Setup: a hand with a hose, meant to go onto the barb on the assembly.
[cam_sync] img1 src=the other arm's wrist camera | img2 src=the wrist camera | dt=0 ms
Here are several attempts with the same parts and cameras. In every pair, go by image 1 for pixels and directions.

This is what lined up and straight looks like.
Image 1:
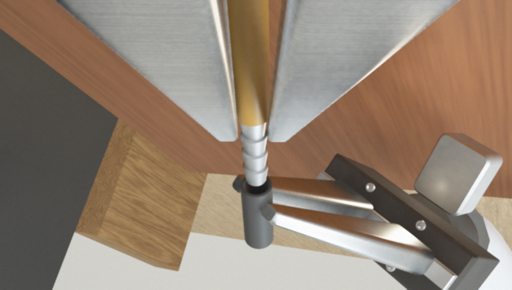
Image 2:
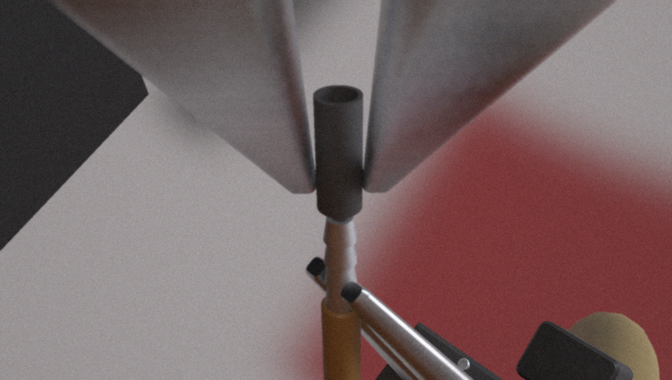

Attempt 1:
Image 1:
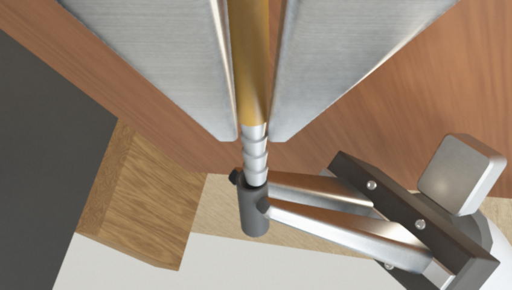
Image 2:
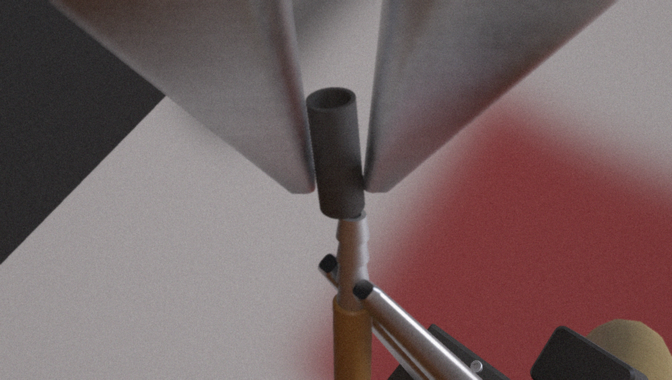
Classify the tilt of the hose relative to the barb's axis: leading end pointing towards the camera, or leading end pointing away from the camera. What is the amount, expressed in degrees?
Towards, 6°
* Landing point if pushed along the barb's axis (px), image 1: (251,174)
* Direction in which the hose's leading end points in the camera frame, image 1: [-0.04, -0.66, -0.75]
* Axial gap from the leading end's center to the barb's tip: 2.4 mm
